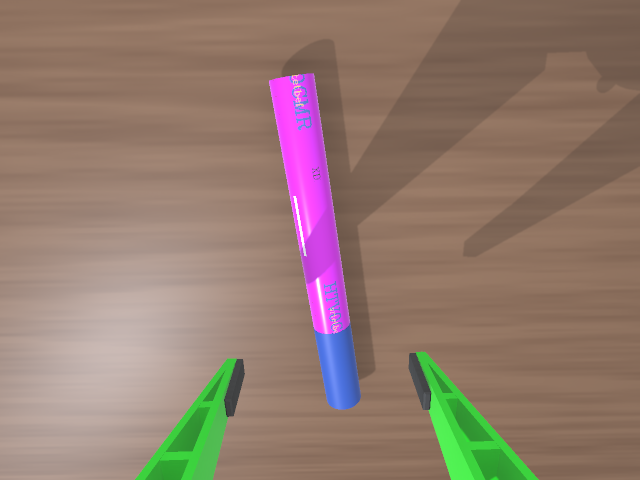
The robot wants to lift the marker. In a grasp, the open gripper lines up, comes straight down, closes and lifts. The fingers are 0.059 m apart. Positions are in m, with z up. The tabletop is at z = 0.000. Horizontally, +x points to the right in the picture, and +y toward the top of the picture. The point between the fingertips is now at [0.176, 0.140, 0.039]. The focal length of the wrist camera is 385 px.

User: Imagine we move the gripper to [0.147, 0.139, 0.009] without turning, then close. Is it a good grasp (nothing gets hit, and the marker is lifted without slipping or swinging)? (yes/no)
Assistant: no

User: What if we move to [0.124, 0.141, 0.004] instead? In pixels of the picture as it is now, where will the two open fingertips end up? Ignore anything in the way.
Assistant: [140, 314] and [273, 309]
